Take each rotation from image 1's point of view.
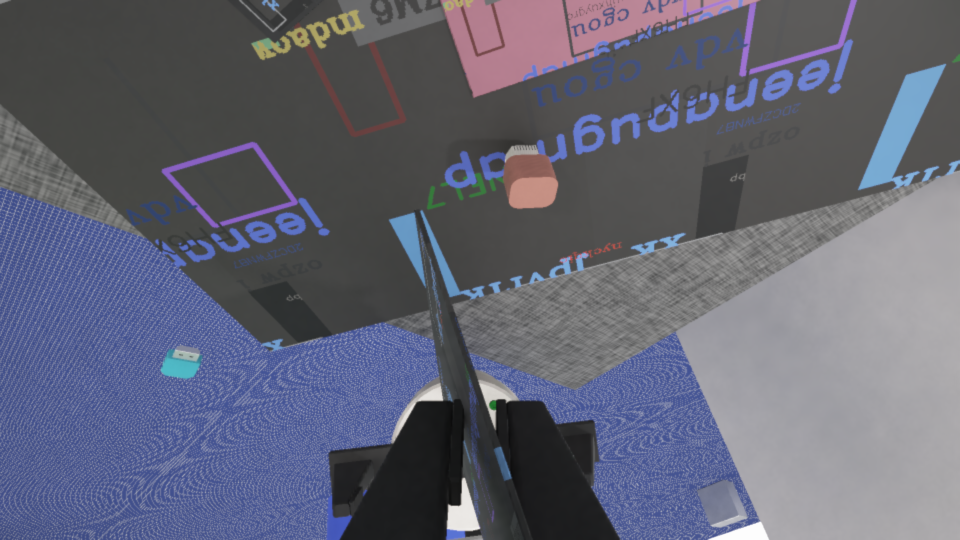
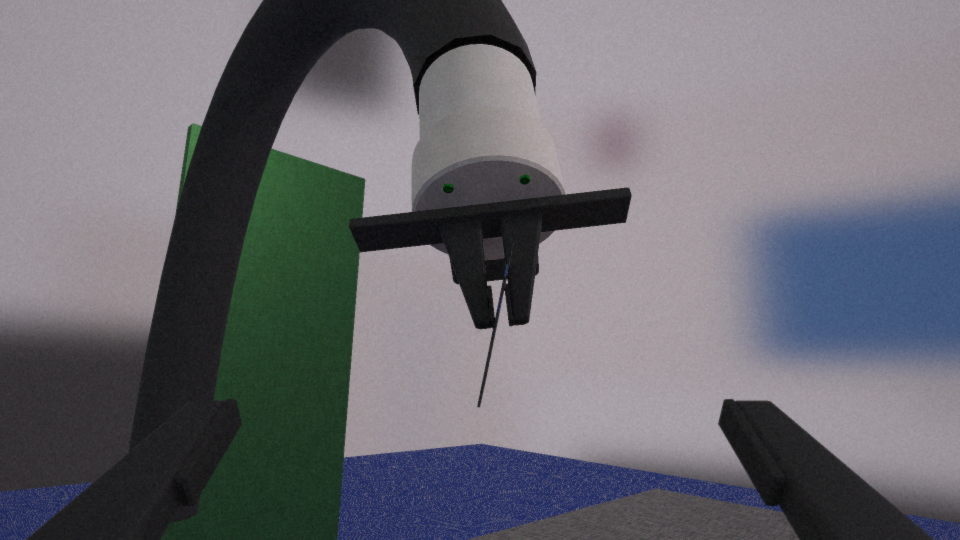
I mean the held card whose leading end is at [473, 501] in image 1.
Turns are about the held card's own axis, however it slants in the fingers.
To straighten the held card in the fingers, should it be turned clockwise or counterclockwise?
Clockwise
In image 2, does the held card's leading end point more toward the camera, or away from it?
Toward
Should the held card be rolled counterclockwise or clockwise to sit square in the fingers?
Clockwise
